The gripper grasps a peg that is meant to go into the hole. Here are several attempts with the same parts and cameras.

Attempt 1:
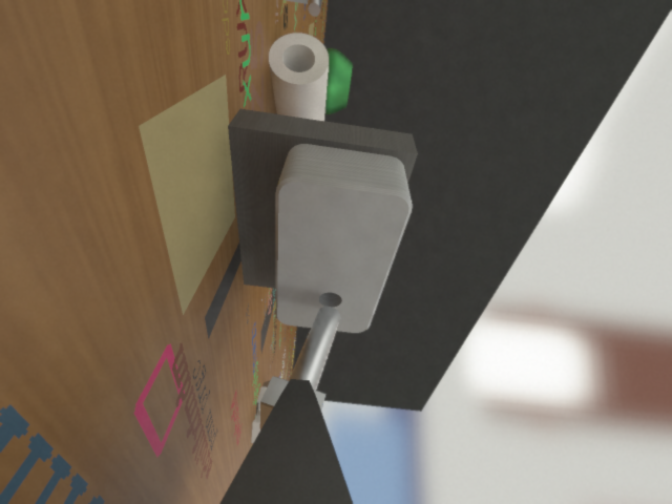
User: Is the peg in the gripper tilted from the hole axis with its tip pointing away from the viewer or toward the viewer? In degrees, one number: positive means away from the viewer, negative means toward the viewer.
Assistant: 8
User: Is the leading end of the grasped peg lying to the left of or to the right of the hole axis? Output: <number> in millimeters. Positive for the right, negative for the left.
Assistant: 0
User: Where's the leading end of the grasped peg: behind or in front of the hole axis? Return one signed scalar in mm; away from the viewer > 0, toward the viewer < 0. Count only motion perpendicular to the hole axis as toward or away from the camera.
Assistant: 1
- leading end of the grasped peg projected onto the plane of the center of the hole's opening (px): x=330, y=302
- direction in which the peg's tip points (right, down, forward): [0.26, -0.56, 0.79]
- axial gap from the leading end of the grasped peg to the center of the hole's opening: 7 mm

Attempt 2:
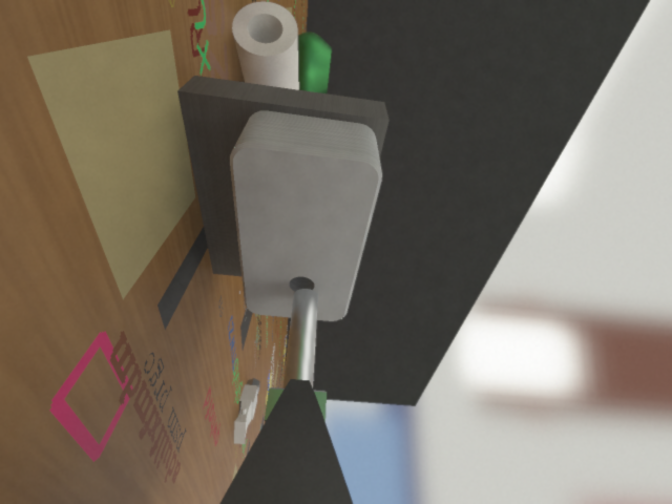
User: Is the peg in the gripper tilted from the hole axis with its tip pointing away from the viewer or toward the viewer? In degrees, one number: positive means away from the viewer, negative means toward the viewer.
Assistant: -6
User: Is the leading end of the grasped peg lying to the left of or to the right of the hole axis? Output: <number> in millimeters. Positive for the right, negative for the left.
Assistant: 2
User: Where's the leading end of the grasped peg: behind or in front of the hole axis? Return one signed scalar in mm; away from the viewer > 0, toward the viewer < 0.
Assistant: 3
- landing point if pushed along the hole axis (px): x=306, y=290
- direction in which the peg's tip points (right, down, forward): [0.02, -0.77, 0.64]
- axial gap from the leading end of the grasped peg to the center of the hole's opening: 3 mm

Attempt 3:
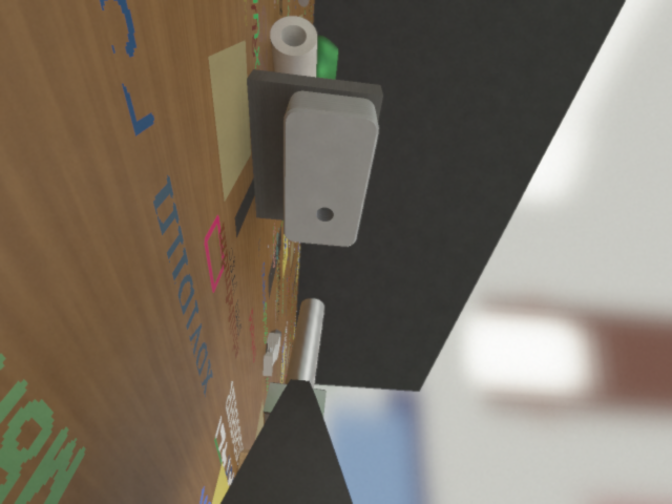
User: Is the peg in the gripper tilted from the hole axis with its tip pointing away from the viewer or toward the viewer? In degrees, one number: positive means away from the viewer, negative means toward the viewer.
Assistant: 3
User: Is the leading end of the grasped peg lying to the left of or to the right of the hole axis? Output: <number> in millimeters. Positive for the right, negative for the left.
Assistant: -3
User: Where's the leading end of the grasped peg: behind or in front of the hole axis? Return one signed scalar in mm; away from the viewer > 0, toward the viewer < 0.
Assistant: -4
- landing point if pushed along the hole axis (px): x=320, y=209
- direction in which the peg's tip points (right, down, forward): [0.09, -0.65, 0.75]
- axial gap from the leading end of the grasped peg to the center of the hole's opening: 70 mm

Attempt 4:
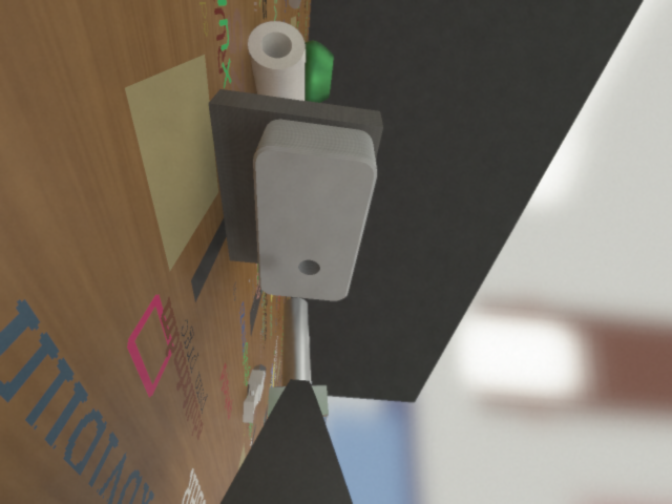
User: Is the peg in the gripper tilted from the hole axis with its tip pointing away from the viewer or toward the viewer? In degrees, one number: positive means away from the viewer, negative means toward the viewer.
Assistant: 3
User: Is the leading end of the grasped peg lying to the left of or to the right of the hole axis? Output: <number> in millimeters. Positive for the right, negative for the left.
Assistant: -4
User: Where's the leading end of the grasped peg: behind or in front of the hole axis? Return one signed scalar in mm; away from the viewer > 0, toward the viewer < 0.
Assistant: 0
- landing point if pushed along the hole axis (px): x=300, y=266
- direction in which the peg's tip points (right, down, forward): [-0.09, -0.67, 0.74]
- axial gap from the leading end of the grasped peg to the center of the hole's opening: 23 mm

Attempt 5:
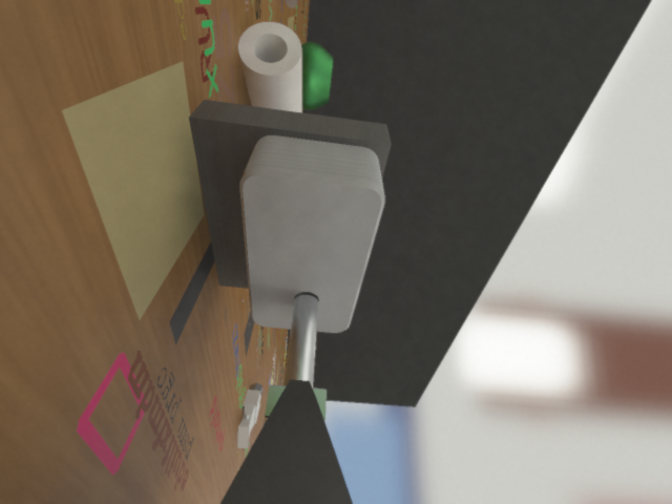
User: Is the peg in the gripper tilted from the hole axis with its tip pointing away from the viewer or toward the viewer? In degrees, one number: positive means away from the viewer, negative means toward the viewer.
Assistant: 0
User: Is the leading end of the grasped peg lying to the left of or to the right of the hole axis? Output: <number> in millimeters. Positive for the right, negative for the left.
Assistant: 0
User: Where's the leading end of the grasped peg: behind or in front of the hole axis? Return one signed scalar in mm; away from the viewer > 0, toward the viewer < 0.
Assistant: 0
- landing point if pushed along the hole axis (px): x=306, y=299
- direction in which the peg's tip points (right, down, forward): [0.02, -0.70, 0.72]
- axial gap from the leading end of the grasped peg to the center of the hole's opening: 2 mm

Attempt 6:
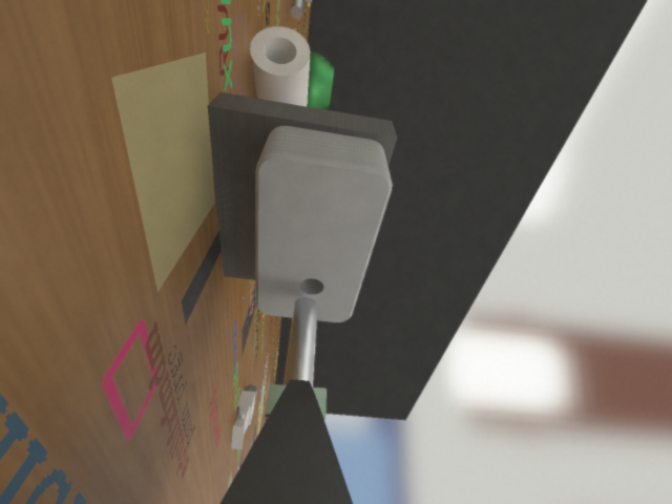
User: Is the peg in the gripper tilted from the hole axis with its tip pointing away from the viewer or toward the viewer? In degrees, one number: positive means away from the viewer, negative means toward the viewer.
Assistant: 0
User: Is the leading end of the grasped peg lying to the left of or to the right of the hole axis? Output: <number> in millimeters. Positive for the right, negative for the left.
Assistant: -2
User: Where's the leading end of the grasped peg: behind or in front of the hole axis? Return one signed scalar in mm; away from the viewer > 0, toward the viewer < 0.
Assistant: 3
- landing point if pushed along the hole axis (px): x=307, y=290
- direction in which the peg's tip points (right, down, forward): [0.02, -0.67, 0.74]
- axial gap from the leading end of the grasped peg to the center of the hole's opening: 8 mm
